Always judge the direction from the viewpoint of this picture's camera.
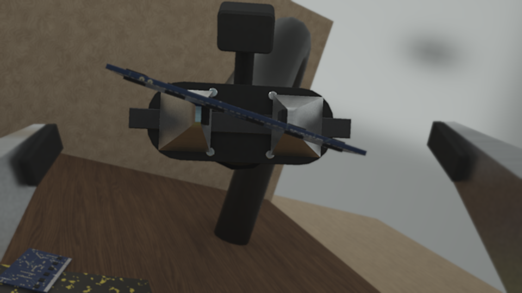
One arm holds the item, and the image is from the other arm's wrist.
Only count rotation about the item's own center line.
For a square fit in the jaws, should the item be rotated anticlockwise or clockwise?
Anticlockwise
